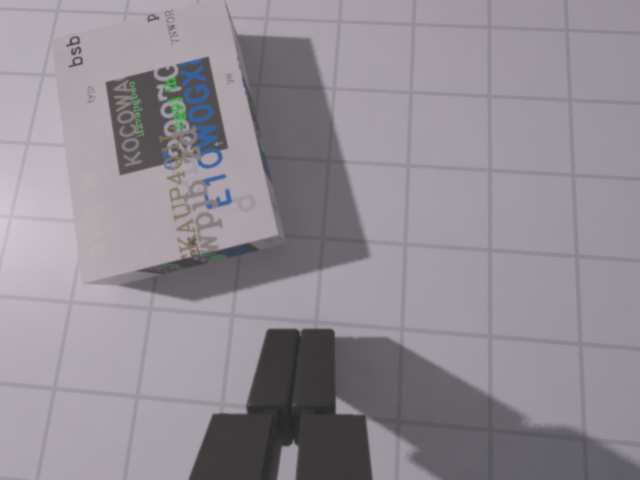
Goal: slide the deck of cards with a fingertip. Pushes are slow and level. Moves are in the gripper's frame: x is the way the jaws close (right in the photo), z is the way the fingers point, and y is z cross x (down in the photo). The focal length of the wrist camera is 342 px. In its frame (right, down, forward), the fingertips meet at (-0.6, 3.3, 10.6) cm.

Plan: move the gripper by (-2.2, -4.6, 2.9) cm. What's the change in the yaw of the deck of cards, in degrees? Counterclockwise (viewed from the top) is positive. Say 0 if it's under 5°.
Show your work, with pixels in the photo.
The push goes from (301, 346) to (237, 179).
In the photo, it goes mostly up.
The center of mass is at (169, 142). Projected to the push's height, it's at (172, 145).
The push's line passes right of the center of mass.
Pushing up, right of the center of mass, turns it counterclockwise.
Answer: 10
